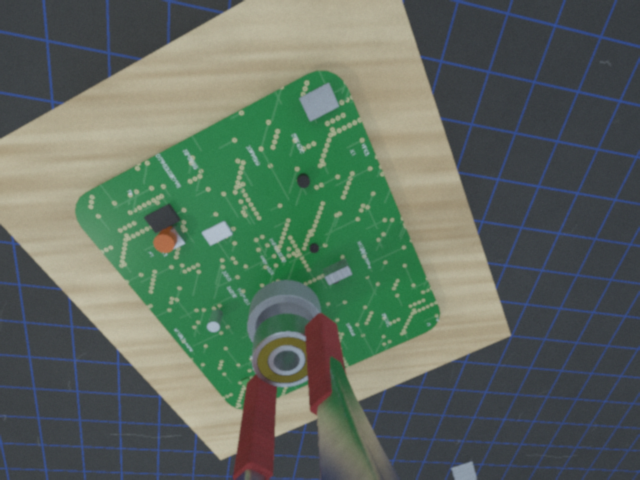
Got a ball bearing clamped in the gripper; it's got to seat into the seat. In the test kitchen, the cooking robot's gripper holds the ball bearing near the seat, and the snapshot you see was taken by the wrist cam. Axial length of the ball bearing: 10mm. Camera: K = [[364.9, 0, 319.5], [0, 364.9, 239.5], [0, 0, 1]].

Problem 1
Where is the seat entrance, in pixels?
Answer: [285, 327]

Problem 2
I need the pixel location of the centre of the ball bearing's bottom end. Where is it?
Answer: [285, 340]

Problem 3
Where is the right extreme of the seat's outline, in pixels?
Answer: [315, 327]

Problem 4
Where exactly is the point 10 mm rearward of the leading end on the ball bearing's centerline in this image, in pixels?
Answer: [286, 360]

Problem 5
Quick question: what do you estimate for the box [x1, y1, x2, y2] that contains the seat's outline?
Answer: [255, 302, 315, 351]

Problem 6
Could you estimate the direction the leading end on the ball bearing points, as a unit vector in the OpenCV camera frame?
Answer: [-0.11, -0.38, 0.92]

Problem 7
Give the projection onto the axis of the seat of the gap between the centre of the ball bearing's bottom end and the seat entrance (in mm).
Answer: 11.1

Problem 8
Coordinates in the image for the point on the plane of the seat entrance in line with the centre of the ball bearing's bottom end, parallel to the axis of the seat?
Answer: [285, 321]

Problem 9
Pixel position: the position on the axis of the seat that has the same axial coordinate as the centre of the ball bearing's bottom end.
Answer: [285, 347]

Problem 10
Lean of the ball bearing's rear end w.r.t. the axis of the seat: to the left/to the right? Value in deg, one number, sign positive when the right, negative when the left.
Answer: 2

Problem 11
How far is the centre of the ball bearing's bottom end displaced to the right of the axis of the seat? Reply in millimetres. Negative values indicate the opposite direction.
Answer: 0.1

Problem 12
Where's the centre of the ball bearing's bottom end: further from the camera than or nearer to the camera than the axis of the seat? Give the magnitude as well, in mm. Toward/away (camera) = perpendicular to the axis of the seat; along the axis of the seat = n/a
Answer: 2.9 mm nearer
